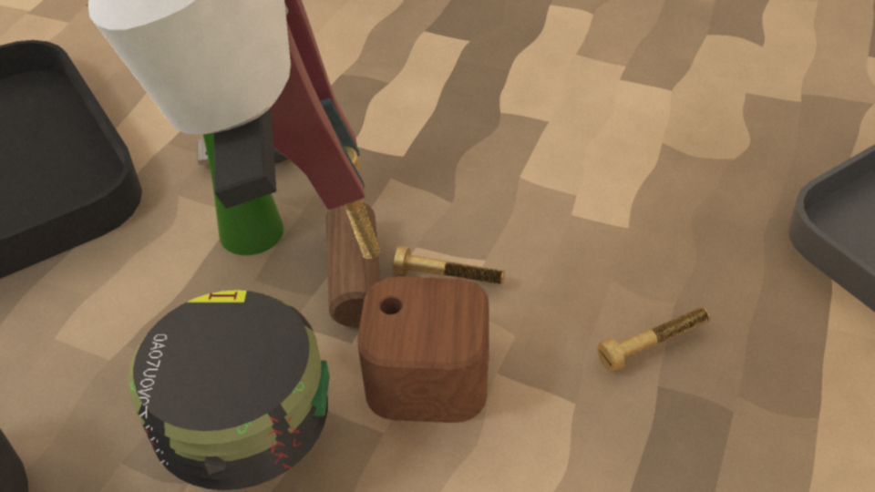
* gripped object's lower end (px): (371, 252)
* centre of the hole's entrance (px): (391, 305)
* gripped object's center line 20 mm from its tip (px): (356, 210)
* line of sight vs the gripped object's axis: 44 deg
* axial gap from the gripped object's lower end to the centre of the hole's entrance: 19.6 mm
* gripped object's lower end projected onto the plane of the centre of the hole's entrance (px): (376, 292)
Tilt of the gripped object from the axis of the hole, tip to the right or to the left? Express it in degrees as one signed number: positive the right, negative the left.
9
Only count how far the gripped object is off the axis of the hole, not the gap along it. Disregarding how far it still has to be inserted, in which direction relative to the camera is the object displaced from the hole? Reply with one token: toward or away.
away
